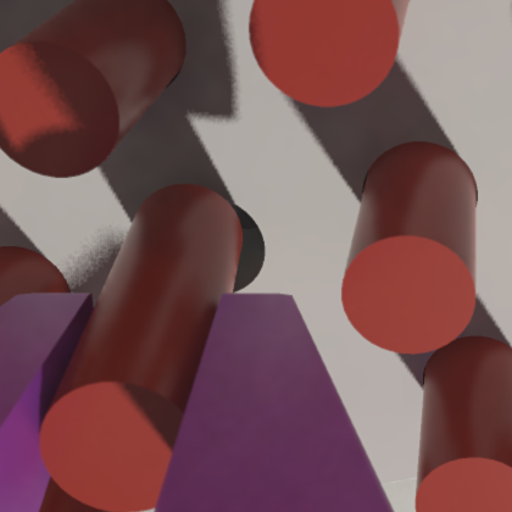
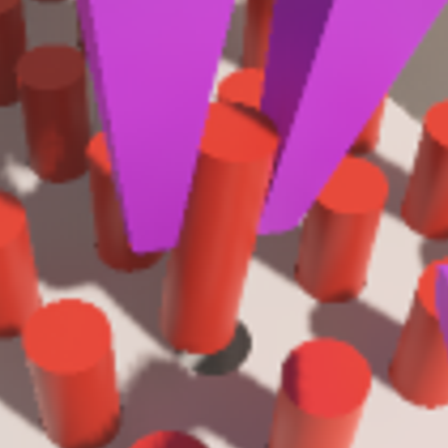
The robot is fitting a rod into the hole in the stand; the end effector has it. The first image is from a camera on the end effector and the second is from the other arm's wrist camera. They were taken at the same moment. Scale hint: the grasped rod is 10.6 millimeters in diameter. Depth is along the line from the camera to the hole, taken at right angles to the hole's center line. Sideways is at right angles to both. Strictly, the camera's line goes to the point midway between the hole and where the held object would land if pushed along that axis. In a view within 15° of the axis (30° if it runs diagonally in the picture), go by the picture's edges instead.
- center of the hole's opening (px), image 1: (210, 246)
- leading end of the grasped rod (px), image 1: (187, 234)
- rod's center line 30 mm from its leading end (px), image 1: (134, 403)
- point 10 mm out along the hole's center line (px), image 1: (186, 295)
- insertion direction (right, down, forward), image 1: [0.10, -0.48, 0.87]
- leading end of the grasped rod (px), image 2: (197, 324)
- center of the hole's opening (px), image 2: (212, 342)
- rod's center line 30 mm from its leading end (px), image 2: (226, 166)
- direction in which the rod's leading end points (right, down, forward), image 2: [-0.15, 0.66, 0.74]
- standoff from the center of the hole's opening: 2 mm
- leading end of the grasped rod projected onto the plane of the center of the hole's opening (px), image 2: (196, 332)
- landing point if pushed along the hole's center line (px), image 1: (192, 225)

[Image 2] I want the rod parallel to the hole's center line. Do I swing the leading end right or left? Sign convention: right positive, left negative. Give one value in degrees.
+5

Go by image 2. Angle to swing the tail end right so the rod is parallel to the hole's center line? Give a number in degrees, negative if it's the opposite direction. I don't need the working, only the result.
-5

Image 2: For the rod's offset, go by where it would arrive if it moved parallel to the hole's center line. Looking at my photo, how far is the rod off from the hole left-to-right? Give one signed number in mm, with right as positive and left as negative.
-2 mm

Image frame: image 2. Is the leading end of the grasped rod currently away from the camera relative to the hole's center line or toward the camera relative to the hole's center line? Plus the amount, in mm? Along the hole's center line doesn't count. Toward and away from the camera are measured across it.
away, 2 mm

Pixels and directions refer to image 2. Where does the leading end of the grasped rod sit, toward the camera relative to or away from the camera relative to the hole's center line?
away

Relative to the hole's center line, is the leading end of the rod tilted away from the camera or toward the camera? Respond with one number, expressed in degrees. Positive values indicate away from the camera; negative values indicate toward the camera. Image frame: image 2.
-4

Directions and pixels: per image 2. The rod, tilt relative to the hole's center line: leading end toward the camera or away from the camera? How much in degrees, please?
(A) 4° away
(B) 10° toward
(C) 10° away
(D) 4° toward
D

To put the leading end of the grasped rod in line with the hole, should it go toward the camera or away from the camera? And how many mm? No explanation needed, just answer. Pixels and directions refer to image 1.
away, 1 mm
